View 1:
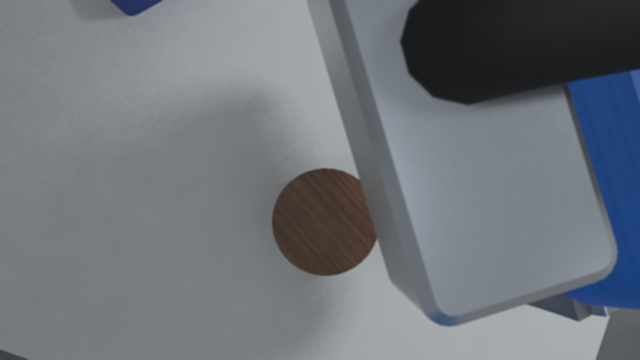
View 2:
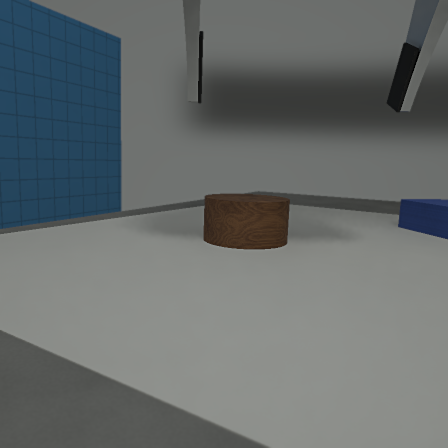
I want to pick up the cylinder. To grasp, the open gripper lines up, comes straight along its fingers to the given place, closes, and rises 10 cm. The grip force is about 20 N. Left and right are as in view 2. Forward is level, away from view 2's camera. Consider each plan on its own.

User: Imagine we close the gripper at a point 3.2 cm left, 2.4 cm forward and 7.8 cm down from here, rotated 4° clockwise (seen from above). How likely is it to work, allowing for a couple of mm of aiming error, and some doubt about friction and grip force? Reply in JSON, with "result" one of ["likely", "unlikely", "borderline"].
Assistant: {"result": "unlikely"}

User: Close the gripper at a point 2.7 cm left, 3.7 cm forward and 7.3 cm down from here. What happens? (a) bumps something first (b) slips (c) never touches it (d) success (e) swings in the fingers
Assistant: d

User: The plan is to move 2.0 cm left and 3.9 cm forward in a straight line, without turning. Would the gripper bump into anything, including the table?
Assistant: No

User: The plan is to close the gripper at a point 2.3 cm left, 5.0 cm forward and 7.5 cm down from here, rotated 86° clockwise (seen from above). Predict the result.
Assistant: It's held firmly, and lifts cleanly.

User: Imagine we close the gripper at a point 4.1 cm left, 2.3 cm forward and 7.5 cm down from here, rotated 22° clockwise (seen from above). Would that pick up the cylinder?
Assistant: No.

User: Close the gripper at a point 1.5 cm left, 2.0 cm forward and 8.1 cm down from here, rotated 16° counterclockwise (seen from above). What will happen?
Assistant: A finger catches its edge, and pushes it aside.

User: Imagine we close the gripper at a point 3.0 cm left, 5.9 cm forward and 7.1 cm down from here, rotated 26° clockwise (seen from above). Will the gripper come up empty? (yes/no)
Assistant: no

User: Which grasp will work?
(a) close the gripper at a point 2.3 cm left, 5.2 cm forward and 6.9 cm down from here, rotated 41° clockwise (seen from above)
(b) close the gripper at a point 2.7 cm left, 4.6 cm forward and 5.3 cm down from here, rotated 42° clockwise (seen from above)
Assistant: (a)

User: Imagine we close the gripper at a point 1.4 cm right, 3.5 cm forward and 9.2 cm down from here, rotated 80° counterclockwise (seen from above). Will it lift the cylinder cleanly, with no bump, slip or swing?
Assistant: No
